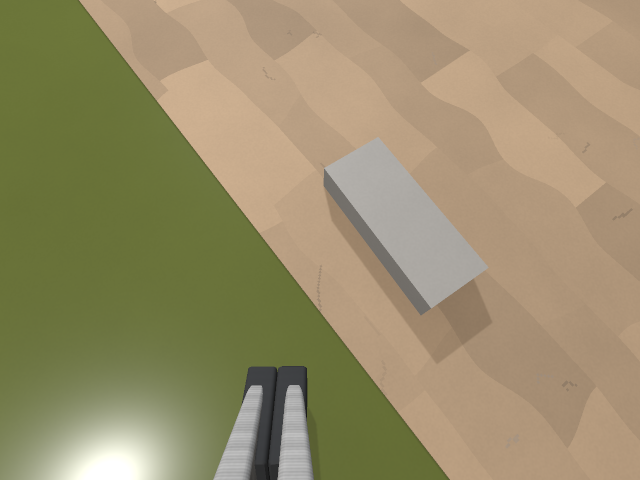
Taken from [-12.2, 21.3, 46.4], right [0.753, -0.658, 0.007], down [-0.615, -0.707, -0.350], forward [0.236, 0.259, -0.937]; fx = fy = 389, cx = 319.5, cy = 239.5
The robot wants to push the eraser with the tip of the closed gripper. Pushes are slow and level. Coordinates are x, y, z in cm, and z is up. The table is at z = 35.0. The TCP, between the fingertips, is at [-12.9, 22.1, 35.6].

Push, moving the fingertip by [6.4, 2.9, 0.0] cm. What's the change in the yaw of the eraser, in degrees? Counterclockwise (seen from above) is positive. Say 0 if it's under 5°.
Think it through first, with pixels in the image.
The push goes from [278, 379] to [378, 165].
In the image, it goes mostly up.
The center of mass is at [398, 223].
The push's line passes left of the center of mass.
Pushing up, left of the center of mass, turns it clockwise.
Answer: -31

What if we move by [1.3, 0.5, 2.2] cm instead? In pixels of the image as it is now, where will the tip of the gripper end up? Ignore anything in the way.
[302, 319]
